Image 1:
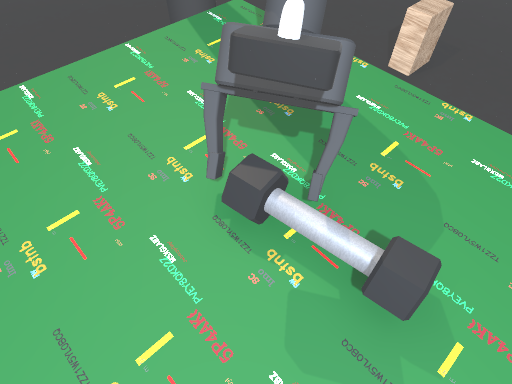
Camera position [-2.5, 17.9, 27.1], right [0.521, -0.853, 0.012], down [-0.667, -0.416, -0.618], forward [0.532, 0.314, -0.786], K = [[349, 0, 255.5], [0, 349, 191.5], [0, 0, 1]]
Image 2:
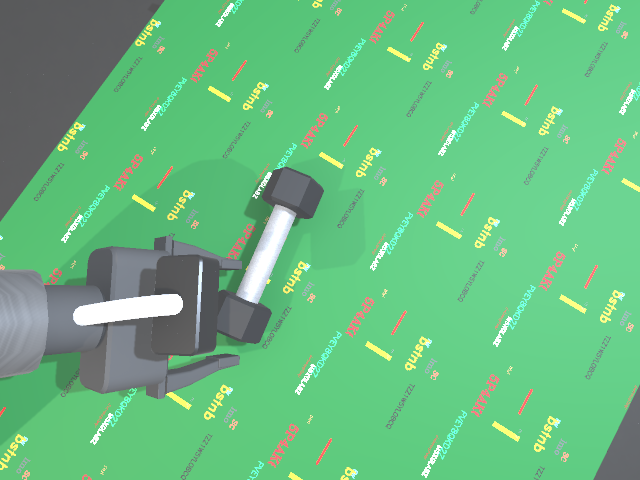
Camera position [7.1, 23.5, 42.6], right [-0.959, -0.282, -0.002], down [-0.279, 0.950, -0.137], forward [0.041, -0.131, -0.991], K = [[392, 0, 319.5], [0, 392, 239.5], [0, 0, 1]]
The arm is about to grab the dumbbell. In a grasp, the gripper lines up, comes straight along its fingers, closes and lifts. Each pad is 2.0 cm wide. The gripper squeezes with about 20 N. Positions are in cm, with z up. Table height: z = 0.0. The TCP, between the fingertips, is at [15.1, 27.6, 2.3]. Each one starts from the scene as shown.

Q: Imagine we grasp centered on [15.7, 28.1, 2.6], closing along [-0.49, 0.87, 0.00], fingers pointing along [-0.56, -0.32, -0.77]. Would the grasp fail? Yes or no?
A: Yes

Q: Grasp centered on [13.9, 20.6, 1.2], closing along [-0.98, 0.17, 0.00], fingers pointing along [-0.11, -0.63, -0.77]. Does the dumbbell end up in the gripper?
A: Yes.

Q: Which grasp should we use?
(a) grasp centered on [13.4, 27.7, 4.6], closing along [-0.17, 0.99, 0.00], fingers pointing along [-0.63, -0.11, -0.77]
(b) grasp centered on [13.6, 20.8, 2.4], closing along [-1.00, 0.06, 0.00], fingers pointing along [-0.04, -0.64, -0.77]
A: (b)

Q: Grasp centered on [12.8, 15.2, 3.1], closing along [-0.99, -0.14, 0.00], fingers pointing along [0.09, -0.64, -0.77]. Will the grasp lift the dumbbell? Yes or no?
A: No

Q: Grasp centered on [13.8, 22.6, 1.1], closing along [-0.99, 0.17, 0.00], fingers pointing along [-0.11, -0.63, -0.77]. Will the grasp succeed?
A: Yes.

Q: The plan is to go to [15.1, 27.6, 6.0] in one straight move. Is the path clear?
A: Yes

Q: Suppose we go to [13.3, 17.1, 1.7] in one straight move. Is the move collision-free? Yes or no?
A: No
